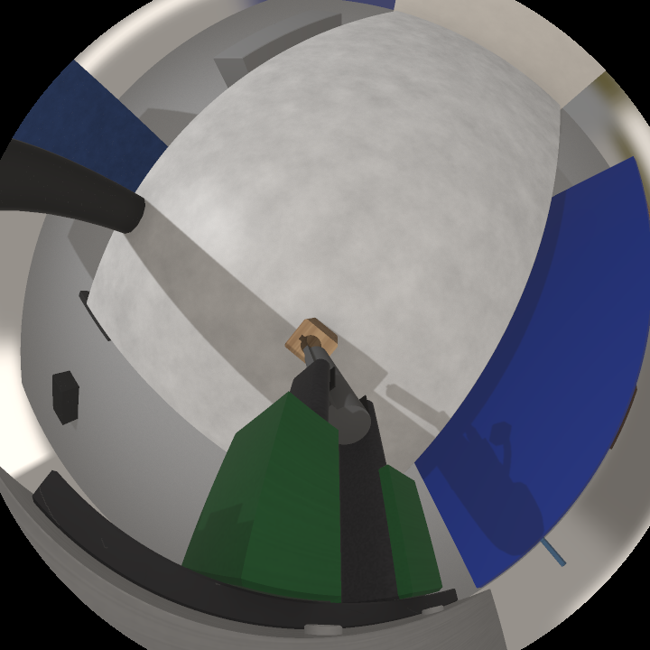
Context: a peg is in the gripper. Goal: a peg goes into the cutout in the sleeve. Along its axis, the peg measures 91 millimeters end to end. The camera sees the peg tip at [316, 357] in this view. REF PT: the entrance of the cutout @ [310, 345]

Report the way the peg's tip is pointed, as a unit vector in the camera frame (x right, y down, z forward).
[-0.20, -0.15, 0.97]
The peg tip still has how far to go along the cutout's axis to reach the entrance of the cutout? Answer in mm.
Unclear from nearly end-on: roughly 13 to 34 mm. A side view would settle it.
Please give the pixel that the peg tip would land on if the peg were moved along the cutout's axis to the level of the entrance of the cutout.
[319, 351]
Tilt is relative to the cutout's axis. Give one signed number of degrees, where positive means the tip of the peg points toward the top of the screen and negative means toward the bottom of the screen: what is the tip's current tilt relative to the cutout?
5.3
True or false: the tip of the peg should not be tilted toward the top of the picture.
True
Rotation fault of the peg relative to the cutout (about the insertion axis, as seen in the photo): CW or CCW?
CW
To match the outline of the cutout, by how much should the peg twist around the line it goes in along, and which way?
Anticlockwise, 5.9°.
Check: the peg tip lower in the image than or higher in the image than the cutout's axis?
lower
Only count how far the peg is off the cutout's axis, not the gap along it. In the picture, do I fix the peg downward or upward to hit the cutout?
Fix it upward in the picture.
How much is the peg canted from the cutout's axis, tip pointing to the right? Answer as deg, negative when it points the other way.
-12.0
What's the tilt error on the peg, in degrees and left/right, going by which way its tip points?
12.0° left
